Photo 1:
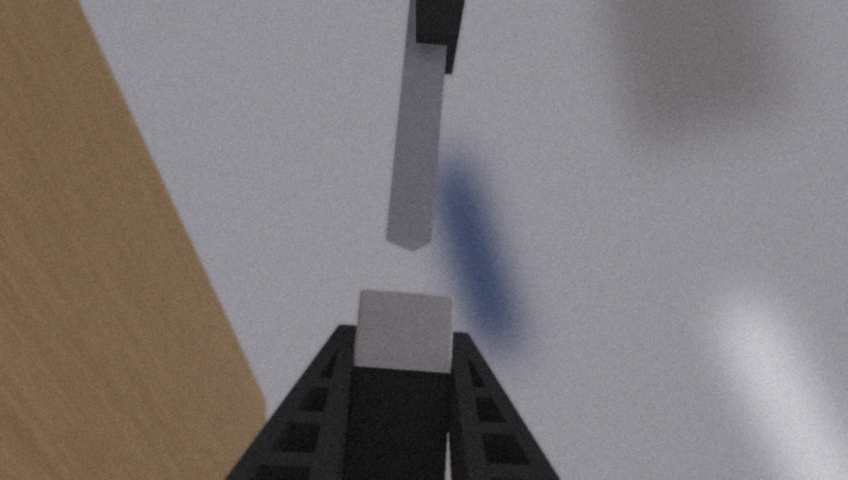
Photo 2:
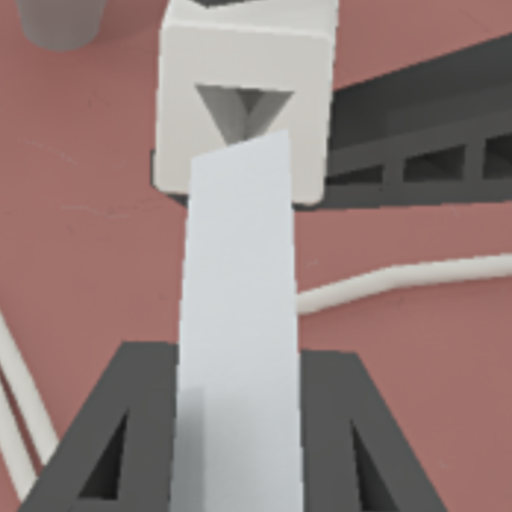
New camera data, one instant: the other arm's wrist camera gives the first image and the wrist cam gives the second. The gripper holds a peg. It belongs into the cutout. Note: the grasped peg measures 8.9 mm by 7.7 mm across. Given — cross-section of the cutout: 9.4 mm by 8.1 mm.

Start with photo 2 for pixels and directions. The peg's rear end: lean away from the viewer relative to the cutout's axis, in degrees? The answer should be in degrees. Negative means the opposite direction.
-1

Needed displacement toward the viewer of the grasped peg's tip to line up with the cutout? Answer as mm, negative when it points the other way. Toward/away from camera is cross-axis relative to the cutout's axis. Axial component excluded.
0.2

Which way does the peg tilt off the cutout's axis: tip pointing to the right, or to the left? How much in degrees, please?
4° left

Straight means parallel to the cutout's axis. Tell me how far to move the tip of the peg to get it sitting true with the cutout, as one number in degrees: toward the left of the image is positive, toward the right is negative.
-4°

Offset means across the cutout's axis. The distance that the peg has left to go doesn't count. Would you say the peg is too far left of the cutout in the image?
No

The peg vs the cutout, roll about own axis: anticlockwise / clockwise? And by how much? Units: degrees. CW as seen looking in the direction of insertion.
22° anticlockwise

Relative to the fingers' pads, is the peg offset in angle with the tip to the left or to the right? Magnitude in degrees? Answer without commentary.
0°
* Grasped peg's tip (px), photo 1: (409, 245)
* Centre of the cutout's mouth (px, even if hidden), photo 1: (406, 302)
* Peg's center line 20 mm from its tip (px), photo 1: (418, 151)
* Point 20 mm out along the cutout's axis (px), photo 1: (414, 206)
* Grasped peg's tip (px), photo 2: (249, 168)
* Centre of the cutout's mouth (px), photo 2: (242, 114)
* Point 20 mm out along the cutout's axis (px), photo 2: (225, 207)
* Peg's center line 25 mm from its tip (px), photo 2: (248, 301)
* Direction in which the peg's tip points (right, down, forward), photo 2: [-0.01, -0.34, 0.94]
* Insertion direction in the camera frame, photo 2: [0.06, -0.35, 0.94]
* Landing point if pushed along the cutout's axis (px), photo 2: (257, 119)
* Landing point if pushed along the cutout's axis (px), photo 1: (405, 300)
